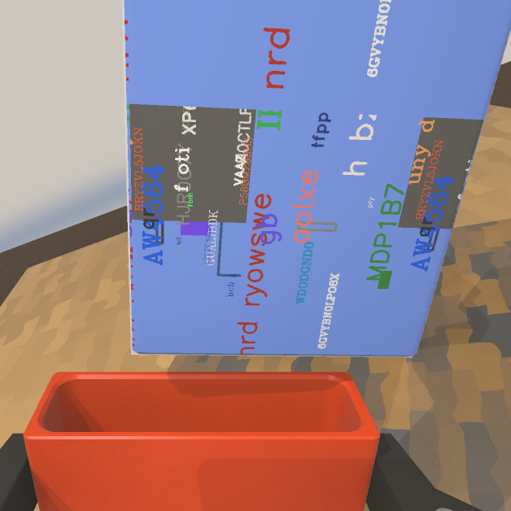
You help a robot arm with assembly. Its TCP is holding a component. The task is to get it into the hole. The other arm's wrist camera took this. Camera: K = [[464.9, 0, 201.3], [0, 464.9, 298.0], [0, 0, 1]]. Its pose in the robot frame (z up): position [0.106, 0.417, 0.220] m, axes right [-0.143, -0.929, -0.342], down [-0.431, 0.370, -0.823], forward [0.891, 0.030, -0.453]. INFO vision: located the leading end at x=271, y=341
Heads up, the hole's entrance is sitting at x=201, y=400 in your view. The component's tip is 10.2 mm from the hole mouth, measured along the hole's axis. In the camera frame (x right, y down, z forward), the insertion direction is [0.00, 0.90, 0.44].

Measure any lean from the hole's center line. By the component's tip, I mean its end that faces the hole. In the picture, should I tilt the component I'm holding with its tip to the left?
No
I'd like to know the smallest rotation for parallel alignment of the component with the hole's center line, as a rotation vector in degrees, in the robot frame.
[-3, 0, 0]
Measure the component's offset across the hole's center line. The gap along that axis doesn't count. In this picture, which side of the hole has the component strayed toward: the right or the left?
It has strayed toward the right.
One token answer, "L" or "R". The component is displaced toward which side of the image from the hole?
R
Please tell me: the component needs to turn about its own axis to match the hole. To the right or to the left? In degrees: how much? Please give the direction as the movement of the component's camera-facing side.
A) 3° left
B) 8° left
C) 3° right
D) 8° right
A
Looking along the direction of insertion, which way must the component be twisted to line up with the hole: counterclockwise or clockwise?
clockwise
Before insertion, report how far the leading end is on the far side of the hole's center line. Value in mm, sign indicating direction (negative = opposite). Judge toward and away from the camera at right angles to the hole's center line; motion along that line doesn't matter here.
10.1
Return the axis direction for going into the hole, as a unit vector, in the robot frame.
[0.00, 0.35, -0.94]
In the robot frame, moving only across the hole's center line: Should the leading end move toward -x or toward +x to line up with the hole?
-x
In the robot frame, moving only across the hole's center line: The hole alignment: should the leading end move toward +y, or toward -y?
+y
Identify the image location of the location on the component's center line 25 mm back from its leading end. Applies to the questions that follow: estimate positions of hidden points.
x=285, y=238
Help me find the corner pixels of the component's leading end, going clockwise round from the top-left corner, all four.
x=137, y=327, x=392, y=330, x=414, y=357, x=133, y=354
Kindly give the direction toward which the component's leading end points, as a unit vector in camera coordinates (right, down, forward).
[-0.04, 0.90, 0.44]
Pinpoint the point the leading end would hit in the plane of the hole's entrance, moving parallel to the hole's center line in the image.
x=268, y=378
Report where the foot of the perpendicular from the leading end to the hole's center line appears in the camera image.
x=201, y=362
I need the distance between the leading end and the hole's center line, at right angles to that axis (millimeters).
18.4 mm
